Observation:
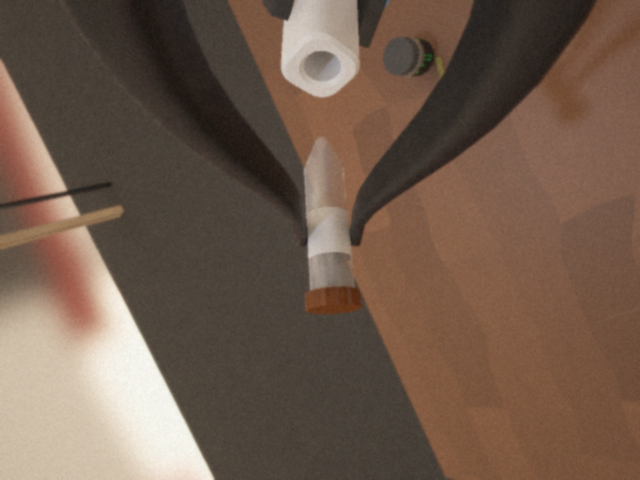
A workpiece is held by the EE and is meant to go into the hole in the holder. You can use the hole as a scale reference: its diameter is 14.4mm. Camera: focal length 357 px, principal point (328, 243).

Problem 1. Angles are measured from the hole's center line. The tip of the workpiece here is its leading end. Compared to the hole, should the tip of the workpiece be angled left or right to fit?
Right.

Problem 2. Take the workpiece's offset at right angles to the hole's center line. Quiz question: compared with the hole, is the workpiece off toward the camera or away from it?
Away from it
